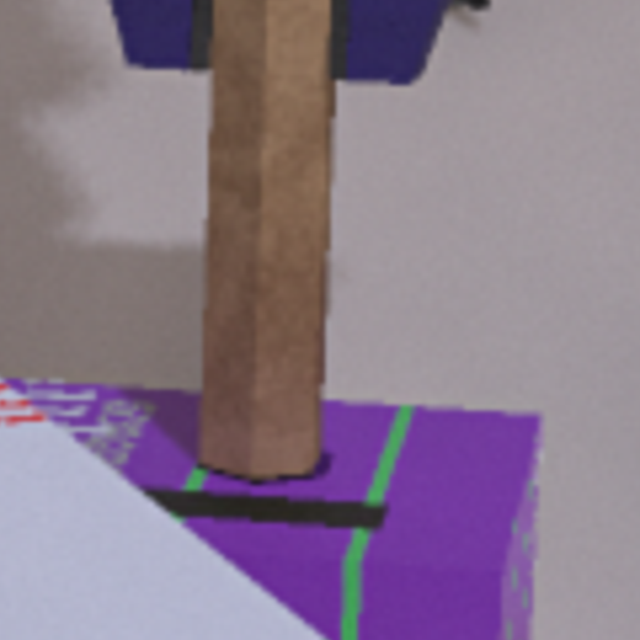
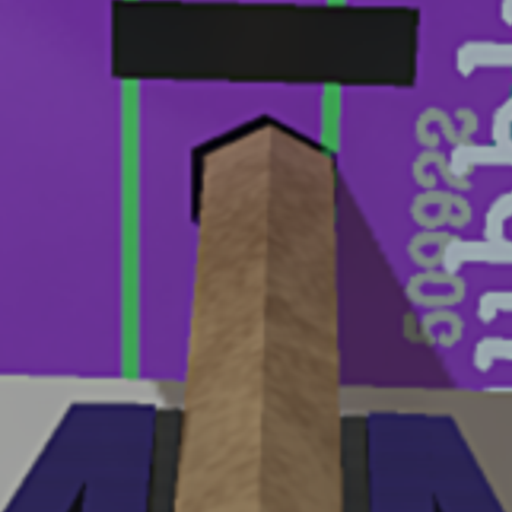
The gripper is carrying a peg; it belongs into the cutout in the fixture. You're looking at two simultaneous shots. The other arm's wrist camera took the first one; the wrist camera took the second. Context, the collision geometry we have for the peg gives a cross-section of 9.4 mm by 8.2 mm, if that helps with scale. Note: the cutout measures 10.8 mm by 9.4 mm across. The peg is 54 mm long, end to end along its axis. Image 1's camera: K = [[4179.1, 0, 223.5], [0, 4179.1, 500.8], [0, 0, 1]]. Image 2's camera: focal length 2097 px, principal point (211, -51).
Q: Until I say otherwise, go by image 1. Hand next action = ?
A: It's lined up and straight, so guide it straight in.
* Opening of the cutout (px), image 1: (265, 460)
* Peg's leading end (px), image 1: (260, 457)
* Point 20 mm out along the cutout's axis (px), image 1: (272, 190)
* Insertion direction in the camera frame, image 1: [-0.02, 0.94, 0.33]
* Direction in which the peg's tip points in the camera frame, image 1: [-0.03, 0.94, 0.33]
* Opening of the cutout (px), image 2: (262, 187)
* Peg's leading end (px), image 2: (268, 190)
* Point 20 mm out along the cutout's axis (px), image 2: (259, 364)
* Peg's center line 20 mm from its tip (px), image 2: (262, 367)
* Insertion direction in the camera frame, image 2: [0.03, -0.39, 0.92]
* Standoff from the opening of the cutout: 0.2 mm
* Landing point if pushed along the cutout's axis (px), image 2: (268, 188)
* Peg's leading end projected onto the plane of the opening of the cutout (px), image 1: (260, 460)
